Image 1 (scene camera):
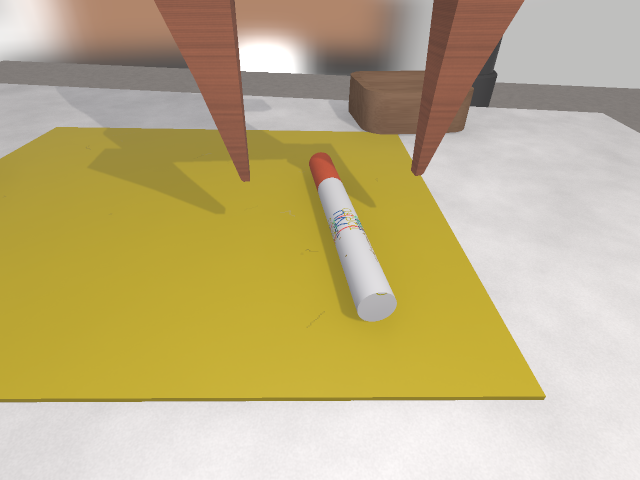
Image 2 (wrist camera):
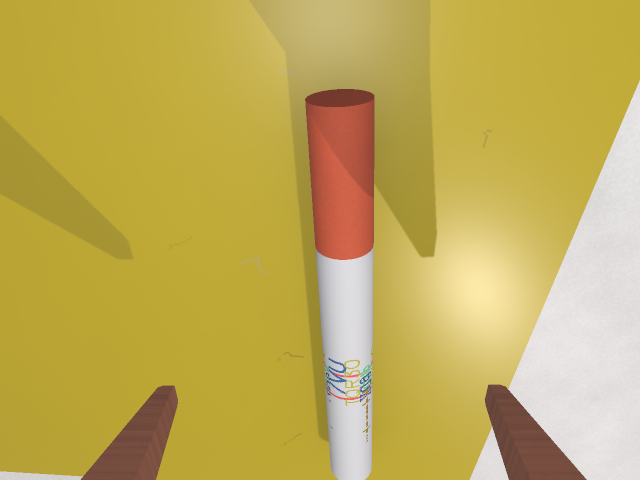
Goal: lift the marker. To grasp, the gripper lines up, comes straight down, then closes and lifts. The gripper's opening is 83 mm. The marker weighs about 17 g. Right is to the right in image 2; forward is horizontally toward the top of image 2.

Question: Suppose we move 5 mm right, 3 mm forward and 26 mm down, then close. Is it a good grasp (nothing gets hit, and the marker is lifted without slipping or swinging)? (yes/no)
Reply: yes

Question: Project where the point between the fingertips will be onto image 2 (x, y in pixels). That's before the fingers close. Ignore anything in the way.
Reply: (347, 320)
